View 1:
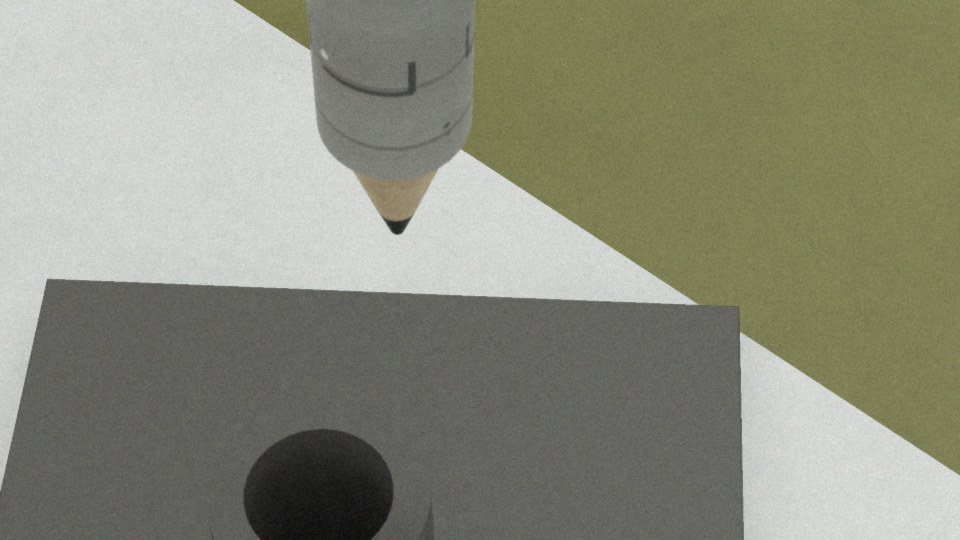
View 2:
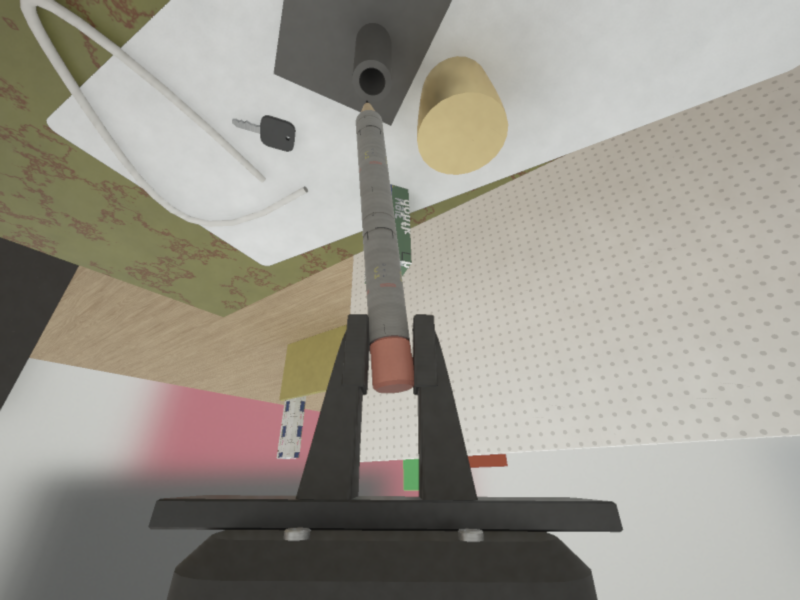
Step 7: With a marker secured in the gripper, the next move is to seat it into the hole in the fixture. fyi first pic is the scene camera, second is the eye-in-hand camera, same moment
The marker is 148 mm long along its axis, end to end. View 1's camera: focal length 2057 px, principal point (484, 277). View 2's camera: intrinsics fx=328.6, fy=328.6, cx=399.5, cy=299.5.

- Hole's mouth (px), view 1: (318, 493)
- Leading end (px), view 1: (397, 229)
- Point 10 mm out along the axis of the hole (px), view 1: (311, 444)
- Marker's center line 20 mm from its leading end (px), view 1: (393, 100)
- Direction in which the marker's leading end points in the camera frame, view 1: [-0.02, 0.51, 0.86]
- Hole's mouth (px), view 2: (372, 81)
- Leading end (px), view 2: (366, 101)
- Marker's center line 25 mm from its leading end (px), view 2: (369, 132)
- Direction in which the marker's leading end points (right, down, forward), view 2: [-0.10, -0.87, 0.48]
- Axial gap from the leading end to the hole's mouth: 40 mm
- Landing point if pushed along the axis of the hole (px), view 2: (368, 61)
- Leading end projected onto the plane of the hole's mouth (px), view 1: (413, 449)
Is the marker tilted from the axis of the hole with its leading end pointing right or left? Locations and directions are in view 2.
Left
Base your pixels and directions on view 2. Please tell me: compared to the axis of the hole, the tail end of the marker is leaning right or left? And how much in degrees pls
5° right
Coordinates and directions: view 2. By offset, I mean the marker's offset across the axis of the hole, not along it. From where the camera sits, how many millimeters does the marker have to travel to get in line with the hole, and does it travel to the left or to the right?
2 mm, to the right
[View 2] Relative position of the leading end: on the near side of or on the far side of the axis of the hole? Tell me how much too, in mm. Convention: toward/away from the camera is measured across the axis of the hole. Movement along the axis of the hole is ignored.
11 mm to the near side
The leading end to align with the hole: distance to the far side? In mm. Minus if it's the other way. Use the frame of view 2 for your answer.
+11
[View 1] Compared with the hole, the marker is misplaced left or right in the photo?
Right
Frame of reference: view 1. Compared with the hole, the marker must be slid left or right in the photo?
Left
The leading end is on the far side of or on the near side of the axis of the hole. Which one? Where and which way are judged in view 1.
Far side
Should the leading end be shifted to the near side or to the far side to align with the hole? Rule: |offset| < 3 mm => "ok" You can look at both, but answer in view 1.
Near side
